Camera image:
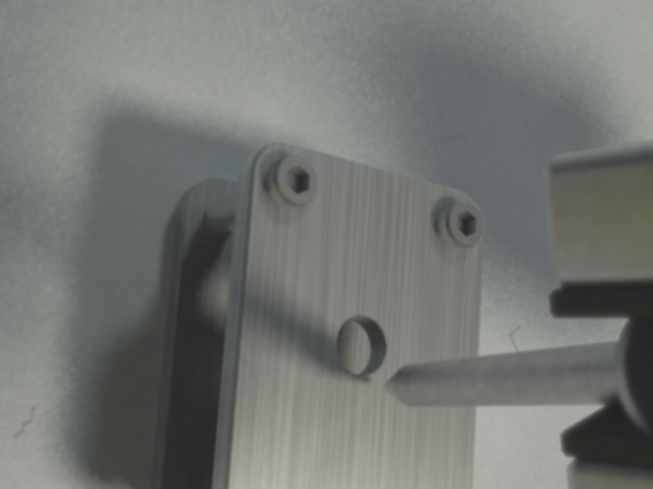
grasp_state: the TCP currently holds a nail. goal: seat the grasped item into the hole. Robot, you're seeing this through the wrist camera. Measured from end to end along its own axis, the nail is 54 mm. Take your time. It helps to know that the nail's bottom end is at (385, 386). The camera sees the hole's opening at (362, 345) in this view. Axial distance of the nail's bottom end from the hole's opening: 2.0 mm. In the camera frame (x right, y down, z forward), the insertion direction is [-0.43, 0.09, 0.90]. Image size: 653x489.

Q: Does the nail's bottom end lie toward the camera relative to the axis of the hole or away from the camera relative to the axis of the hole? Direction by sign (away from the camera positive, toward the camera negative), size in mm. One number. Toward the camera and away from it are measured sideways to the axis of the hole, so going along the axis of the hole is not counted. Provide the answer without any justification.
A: 1.3
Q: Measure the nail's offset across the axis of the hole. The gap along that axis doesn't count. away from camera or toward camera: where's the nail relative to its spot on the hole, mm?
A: away from camera, 1.3 mm
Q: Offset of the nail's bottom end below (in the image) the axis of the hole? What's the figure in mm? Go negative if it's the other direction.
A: 5.8
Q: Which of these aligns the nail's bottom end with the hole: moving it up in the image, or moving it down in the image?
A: up
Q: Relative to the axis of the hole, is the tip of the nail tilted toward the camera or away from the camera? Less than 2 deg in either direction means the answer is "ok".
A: away
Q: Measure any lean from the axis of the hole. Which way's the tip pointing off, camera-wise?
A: Away from the camera.
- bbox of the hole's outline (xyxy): [336, 315, 386, 375]
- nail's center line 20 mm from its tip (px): (463, 382)
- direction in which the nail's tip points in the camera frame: [-0.21, 0.06, 0.97]
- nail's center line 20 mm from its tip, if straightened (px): (499, 375)
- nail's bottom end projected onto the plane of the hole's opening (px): (376, 387)
